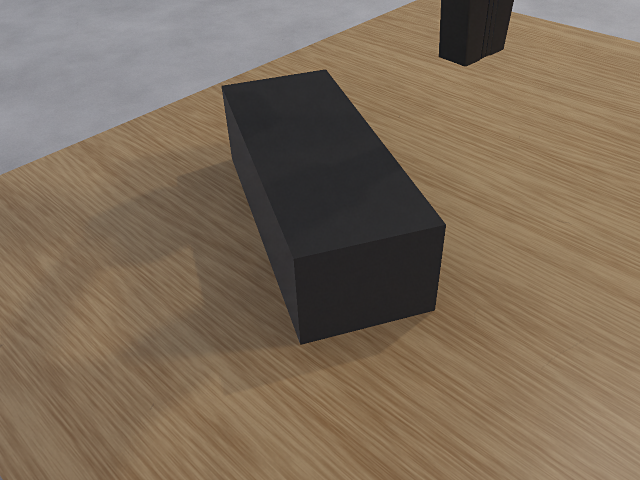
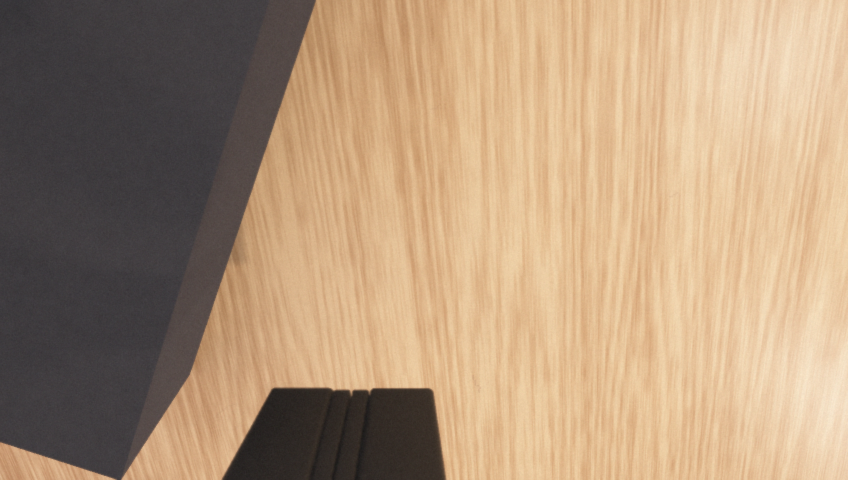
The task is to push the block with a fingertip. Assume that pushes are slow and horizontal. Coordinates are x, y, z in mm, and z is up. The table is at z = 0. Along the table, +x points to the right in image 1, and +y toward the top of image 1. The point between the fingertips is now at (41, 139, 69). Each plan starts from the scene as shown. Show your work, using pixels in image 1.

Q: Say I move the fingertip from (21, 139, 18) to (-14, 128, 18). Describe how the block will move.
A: Center of mass: (315, 184)
Path: (409, 169) to (328, 185)
The line of the push goes through the center of mass.
That leaves almost no lever to turn it.
Answer: It slides along with almost no turn.

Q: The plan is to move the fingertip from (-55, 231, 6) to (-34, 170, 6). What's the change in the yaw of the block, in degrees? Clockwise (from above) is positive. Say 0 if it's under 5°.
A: Center of mass: (315, 184)
Path: (253, 101) to (286, 158)
The line of the push goes through the center of mass.
That leaves almost no lever to turn it.
Answer: 0

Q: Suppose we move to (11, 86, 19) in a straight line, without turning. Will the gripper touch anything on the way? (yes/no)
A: Path of the gripper's tip: (471, 52) to (398, 248)
Height above the table: 69 mm to 19 mm
After 46 mm, a finger hits the block at (402, 167).
Answer: yes
